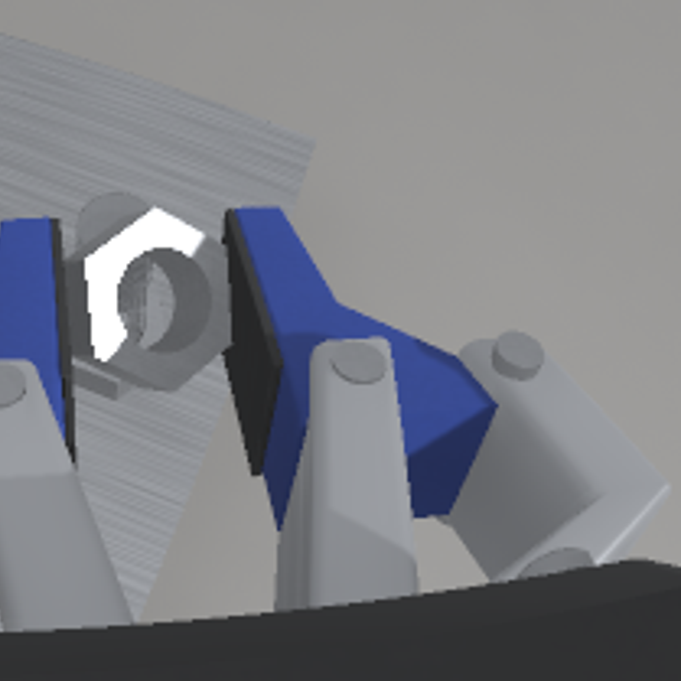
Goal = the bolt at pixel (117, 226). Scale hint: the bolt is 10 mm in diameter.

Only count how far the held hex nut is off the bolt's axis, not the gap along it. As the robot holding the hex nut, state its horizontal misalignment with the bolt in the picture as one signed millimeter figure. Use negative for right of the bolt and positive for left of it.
-2 mm

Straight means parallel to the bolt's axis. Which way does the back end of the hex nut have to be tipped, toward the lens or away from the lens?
Away from the lens

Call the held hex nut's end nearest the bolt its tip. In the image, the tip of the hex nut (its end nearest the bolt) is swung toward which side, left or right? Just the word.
left

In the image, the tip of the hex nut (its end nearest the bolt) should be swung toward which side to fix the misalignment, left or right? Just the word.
right

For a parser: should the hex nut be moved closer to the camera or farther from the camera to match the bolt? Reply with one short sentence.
It should be moved farther from the camera.
